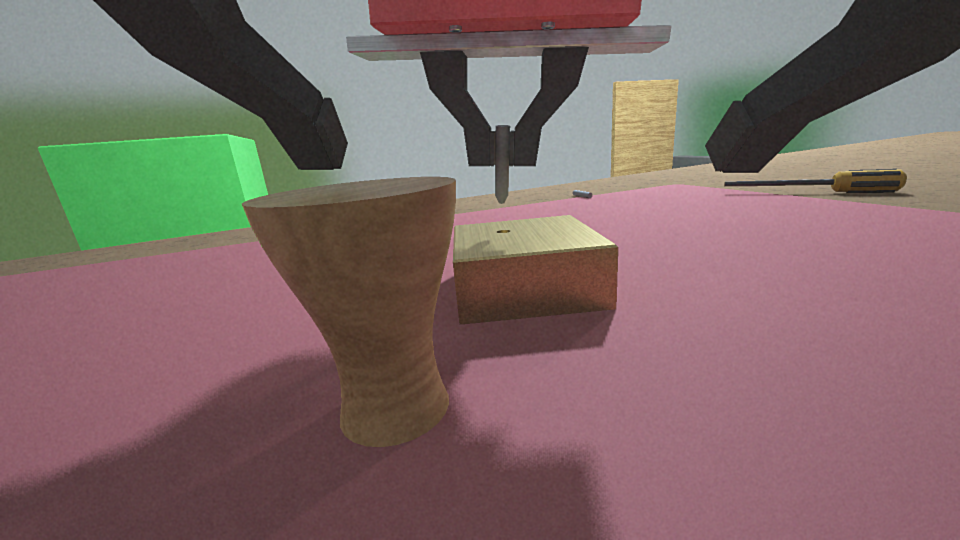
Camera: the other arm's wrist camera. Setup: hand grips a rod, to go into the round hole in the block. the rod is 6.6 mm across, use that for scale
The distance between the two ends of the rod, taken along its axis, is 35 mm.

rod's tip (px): (501, 202)
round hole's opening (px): (503, 231)
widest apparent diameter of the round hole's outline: 14 px
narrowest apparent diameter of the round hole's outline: 3 px
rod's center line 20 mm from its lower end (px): (502, 160)
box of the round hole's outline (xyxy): [496, 229, 510, 233]
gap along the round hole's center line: 14.4 mm
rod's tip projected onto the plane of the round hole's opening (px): (503, 231)
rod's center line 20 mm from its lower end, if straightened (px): (498, 160)
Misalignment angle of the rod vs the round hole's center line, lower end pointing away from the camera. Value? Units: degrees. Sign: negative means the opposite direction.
8.3
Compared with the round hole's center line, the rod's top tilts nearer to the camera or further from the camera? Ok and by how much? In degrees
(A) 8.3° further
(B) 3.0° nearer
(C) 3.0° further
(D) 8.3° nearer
D
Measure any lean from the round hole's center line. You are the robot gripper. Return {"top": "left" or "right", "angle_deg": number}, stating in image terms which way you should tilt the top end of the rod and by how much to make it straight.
{"top": "left", "angle_deg": 4.5}
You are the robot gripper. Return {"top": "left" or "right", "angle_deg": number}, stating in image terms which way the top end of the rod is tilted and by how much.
{"top": "right", "angle_deg": 4.5}
